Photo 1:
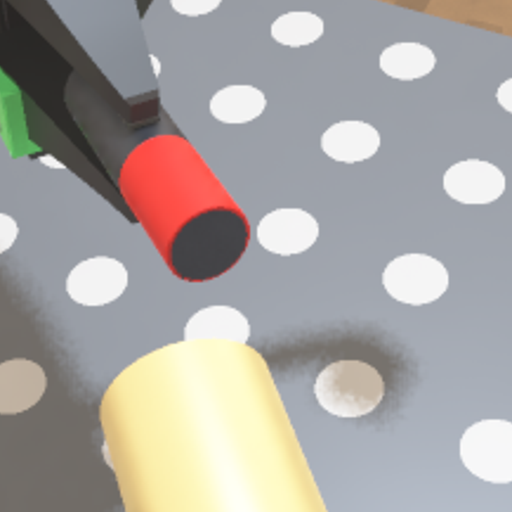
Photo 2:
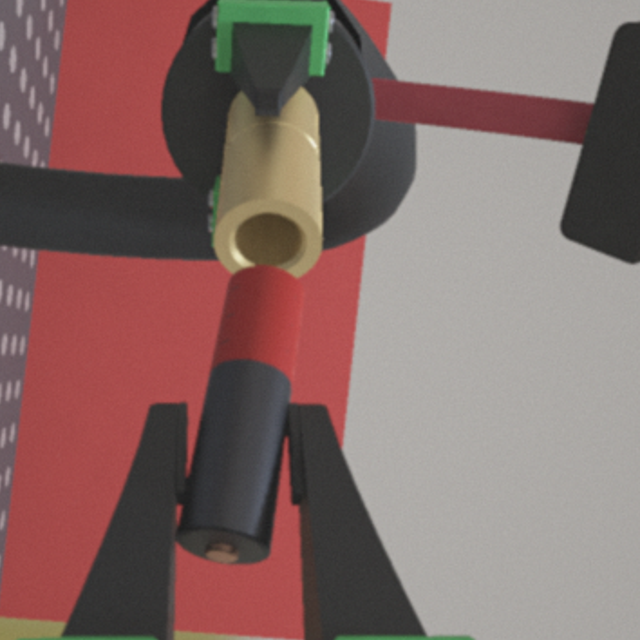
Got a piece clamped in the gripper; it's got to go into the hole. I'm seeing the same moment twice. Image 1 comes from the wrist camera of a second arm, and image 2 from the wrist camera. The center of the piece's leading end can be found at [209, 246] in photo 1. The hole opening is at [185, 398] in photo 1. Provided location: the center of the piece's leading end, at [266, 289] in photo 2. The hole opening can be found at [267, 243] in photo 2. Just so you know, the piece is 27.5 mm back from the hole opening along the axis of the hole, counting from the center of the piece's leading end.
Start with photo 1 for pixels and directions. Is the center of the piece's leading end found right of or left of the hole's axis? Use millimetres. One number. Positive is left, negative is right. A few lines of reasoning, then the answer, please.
Tip at [209, 246], hole at [185, 398]
Gap along the axis ≈ 27.5 mm
Pushed straight in, it lands at [264, 381]
Its miss has a component of 80.1 px right
Scale that way ≈ 7.26 px/mm
Offset = 80.1 / 7.26 = 11.0 mm
Answer: -11.0
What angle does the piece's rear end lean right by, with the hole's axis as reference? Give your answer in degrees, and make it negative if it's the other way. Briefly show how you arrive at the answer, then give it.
Tip at [209, 246]
30 mm back along its center line: [139, 145]
If it were straight, that would be at [161, 126]
The difference has a component of 26.4 px left
At about 5.8 px/mm, that's 26.4 / 5.8 = 4.6 mm
Its rear end leans asin(4.6 / 30) = 9° that way, so its tip points right
Answer: -9
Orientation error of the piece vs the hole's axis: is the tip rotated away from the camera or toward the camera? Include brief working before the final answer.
Tip at [209, 246]
30 mm back along its center line: [139, 145]
If it were straight, that would be at [161, 126]
The difference has a component of 8.4 px away from the camera
At about 4.68 px/mm, that's 8.4 / 4.68 = 1.8 mm
Its rear end leans asin(1.8 / 30) = 3° that way, so its tip points toward the camera
Answer: toward
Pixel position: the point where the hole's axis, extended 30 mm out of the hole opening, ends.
[134, 248]
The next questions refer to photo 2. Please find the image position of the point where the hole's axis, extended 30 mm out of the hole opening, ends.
[263, 342]
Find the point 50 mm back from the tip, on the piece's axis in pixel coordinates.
[222, 548]
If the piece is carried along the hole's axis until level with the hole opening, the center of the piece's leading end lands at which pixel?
[269, 201]
